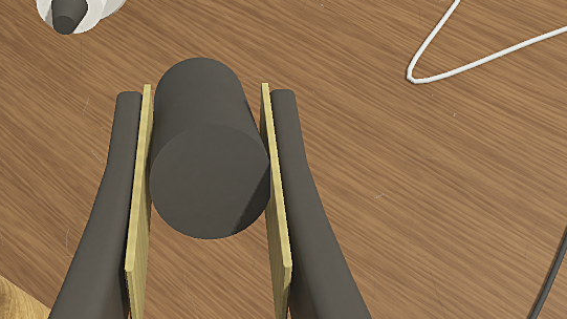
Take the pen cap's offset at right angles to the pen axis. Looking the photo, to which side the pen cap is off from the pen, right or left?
Right

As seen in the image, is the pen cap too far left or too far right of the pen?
Too far right

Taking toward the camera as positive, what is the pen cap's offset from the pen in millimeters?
-11 mm

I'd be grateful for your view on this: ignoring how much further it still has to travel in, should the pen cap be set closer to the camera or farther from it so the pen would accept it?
closer

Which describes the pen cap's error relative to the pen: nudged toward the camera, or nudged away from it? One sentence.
It's nudged away from the camera.

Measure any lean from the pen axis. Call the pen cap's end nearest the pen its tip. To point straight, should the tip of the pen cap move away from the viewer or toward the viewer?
toward
